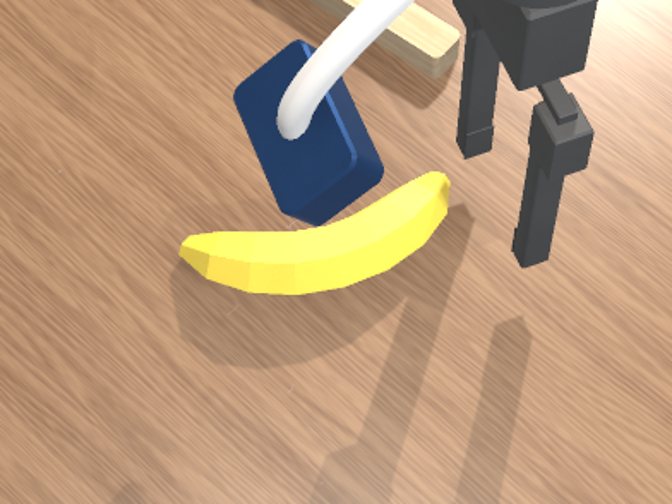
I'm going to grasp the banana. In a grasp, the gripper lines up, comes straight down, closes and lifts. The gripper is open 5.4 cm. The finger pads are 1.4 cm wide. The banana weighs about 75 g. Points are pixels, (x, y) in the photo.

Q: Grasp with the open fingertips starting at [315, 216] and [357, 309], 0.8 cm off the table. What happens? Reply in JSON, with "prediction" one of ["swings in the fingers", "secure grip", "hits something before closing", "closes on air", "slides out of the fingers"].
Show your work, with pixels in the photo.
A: Way in: clear.
The fingers overlap it by 2.1 cm from their tips.
Width at the pads: 3.4 cm
Once gripped, the pads press on it about 5° from head-on.
Weight: about 75 g
Center of mass: [328, 245], 0.7 cm horizontally from the middle of where it's gripped
The pads can hold that.
Answer: {"prediction": "secure grip"}
